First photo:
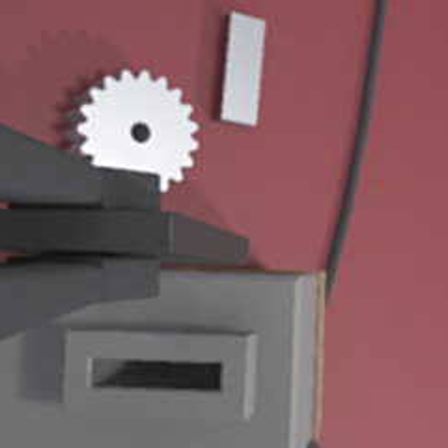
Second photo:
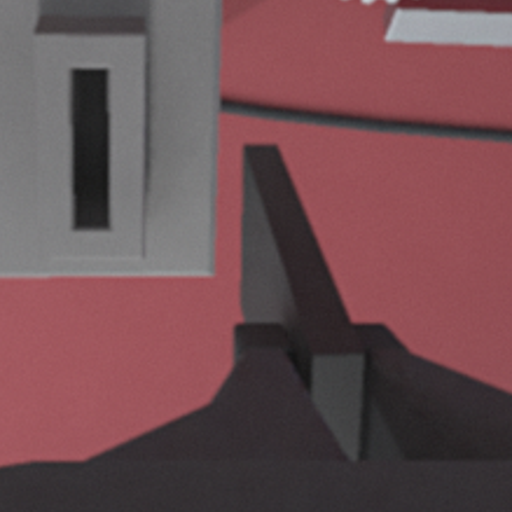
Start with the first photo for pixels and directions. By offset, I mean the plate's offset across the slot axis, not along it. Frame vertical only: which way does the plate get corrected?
Toward the bottom
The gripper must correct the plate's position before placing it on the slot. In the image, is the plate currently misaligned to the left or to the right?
To the right
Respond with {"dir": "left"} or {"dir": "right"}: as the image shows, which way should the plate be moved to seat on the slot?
{"dir": "left"}
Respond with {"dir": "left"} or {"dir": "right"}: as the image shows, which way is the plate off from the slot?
{"dir": "right"}
